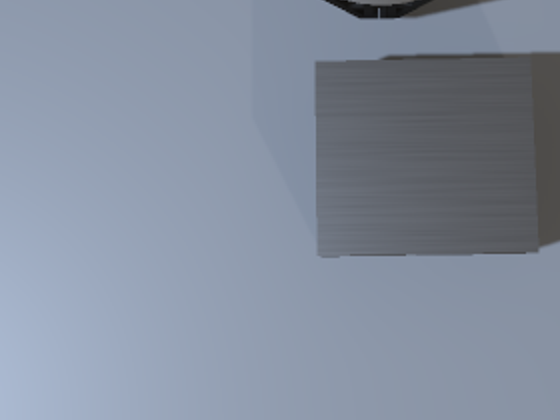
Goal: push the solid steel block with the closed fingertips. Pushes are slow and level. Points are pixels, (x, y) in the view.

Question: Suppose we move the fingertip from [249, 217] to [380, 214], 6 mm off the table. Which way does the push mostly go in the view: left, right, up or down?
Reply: right

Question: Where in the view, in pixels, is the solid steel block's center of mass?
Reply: [422, 161]

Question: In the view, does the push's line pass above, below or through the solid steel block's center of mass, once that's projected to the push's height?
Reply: Below it

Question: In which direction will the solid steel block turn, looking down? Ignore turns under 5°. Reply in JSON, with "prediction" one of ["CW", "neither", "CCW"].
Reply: {"prediction": "CCW"}
